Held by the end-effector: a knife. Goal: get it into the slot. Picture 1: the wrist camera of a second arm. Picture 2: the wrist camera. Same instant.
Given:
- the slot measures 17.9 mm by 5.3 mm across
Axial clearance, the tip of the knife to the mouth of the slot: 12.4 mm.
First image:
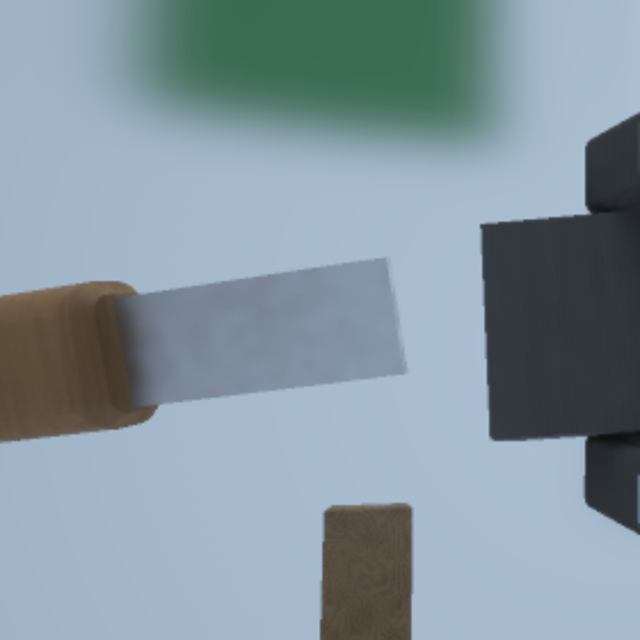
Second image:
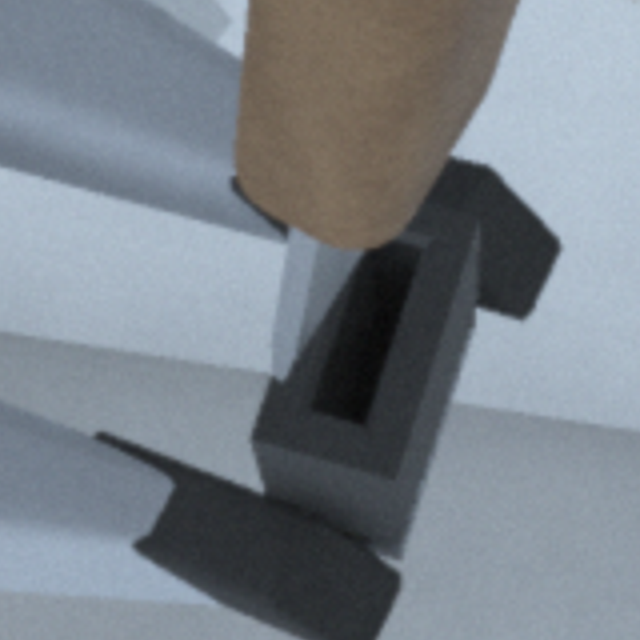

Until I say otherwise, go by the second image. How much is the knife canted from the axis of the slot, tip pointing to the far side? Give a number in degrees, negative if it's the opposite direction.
1.4
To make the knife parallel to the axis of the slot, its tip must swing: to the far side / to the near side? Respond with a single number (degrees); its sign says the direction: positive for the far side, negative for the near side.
-1.4
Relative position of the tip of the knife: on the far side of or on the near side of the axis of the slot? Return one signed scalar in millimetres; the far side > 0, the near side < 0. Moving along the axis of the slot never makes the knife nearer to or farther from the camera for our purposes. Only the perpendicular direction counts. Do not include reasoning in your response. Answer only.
-2.1
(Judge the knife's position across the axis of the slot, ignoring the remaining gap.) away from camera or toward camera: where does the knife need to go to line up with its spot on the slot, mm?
away from camera, 2.1 mm
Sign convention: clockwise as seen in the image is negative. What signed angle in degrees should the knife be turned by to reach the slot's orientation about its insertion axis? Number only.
11.8
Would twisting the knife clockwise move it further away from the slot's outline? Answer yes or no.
Yes
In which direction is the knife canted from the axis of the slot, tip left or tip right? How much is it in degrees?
6.9 deg left
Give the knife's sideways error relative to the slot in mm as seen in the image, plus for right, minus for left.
-3.8 mm
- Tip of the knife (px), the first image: [397, 315]
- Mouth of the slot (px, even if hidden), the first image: [499, 337]
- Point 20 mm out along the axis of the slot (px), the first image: [348, 349]
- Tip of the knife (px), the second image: [322, 306]
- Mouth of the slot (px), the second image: [367, 324]
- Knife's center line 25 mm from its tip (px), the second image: [346, 198]
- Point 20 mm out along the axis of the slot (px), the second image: [359, 245]
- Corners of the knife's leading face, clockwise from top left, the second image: [359, 233], [370, 239], [283, 381], [271, 374]
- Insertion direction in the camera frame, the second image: [-0.01, 0.43, 0.90]
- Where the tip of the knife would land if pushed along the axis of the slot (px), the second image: [328, 351]
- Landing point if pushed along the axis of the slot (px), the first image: [492, 307]
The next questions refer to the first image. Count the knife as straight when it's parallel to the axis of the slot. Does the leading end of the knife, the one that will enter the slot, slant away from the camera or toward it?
toward
